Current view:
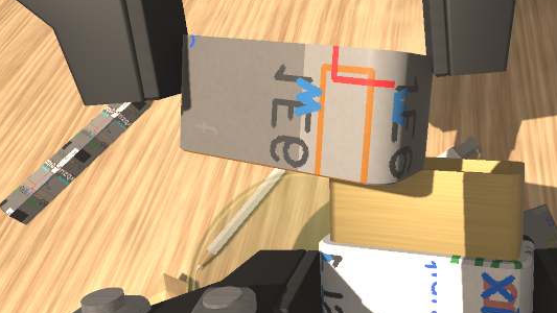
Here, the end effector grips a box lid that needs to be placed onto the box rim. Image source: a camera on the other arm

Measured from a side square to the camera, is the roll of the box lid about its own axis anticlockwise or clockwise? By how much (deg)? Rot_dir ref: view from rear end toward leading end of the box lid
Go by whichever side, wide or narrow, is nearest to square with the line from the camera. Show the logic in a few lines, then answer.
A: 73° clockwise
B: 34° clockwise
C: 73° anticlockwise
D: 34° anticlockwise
Across its leading end, its midline runs from x=210, y=141 to x=412, y=176
Square to the camera, that would run from x=173, y=152 to x=417, y=162
So it's rolled about 34° clockwise
Final answer: B

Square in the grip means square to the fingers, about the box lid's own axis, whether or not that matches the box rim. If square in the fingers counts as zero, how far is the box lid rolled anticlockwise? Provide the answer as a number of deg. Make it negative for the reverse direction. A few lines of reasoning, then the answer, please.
Across its leading end, its midline runs from x=210, y=141 to x=412, y=176
Square in the fingers, that would run from x=181, y=148 to x=420, y=166
So it's rolled about 24° clockwise
Final answer: -24

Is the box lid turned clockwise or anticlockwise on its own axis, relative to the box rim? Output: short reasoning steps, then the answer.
Across its leading end, its midline runs from x=210, y=141 to x=412, y=176
Matched to the box rim, that would run from x=203, y=143 to x=415, y=174
So it's rolled about 5° clockwise
Final answer: Clockwise

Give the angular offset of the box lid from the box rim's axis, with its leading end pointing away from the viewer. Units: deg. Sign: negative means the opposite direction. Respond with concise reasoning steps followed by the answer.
If it were straight, the box lid would be seen about 81° from end-on
It's seen about 78° from end-on
Its rear end leans 81 - 78 = 3° toward the viewer, so its leading end points away from the viewer
Final answer: 3

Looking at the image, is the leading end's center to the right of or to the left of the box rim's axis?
Left

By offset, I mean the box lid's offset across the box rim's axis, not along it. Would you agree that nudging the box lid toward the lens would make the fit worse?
Yes

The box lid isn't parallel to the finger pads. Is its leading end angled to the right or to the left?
Left

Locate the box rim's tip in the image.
x=427, y=162

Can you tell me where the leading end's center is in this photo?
x=302, y=157

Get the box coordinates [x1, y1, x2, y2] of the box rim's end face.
[324, 153, 525, 175]

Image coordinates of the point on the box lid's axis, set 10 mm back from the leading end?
x=306, y=96

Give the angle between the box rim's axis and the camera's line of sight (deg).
80°

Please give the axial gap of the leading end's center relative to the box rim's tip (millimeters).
1.8 mm

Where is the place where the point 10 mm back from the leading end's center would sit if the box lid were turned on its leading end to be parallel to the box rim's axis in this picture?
x=301, y=96

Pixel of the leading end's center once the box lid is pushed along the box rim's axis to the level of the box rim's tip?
x=302, y=169
